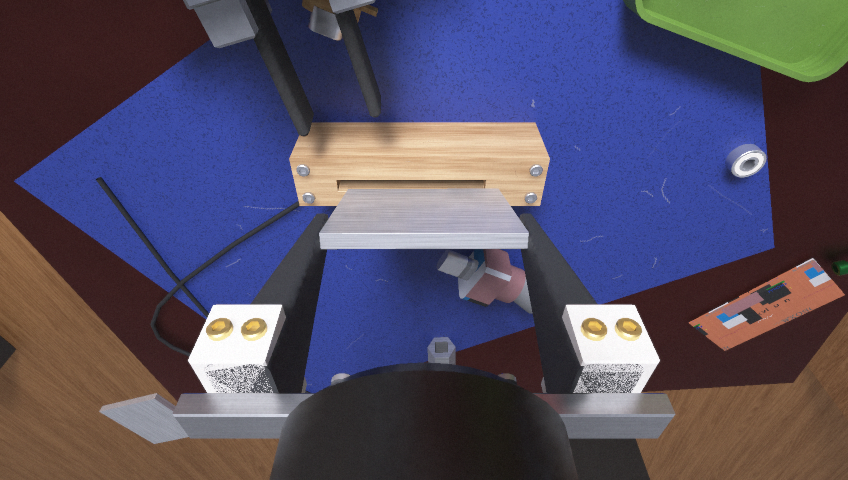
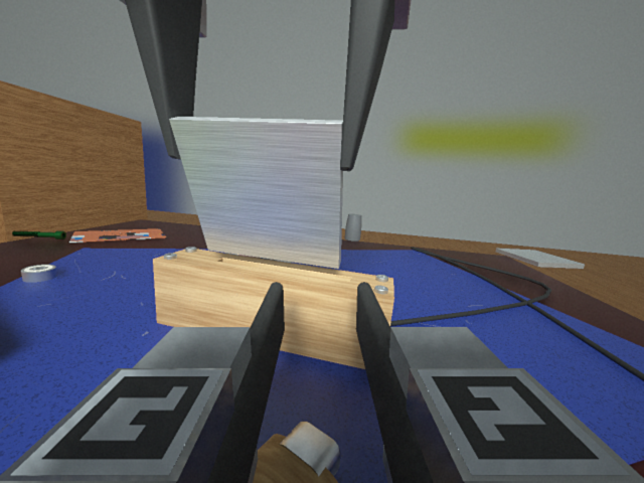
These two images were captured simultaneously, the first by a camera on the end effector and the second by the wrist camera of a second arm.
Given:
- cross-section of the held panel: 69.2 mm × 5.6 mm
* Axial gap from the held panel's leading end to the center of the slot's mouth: 5.8 mm
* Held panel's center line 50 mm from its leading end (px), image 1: (423, 228)
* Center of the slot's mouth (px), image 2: (281, 268)
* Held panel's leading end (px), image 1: (423, 194)
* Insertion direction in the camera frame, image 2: [-0.08, 0.97, 0.22]
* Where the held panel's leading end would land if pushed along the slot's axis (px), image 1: (423, 187)
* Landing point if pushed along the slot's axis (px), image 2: (271, 266)

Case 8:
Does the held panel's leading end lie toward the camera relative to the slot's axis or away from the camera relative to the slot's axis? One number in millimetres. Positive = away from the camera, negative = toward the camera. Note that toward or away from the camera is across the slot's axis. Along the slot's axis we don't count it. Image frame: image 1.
0.7

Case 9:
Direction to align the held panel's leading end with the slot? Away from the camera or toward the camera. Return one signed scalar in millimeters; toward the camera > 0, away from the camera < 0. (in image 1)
0.7
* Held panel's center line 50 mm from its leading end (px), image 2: (257, 155)
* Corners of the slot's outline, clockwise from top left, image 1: (336, 180), (485, 180), (484, 191), (338, 191)
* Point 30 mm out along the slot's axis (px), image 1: (409, 226)
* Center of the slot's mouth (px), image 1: (411, 186)
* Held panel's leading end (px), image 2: (272, 255)
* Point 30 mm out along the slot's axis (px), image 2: (284, 208)
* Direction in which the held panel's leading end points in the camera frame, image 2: [0.02, 0.83, 0.56]

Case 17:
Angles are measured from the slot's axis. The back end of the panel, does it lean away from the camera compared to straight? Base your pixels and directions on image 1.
No
